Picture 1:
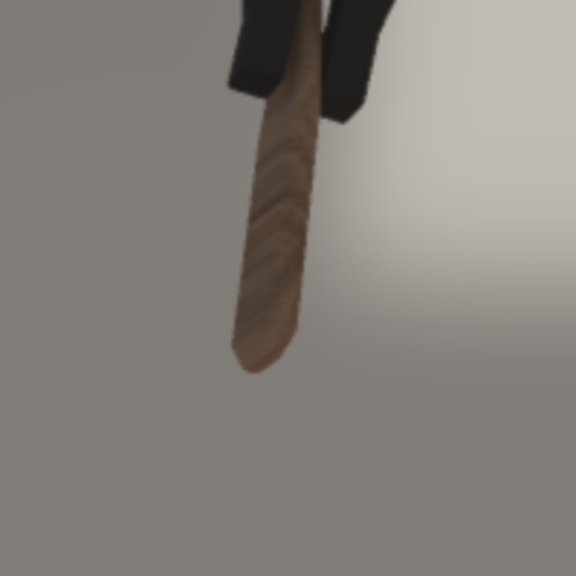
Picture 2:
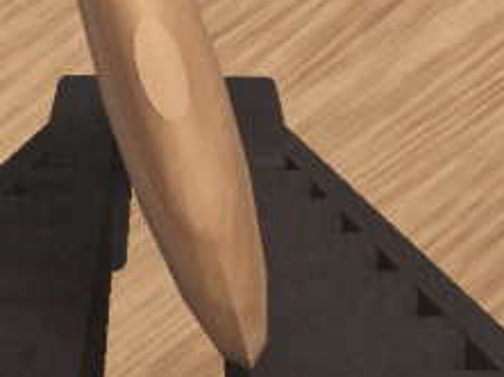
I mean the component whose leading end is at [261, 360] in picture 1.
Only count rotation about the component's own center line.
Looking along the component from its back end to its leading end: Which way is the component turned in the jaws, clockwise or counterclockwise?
Counterclockwise
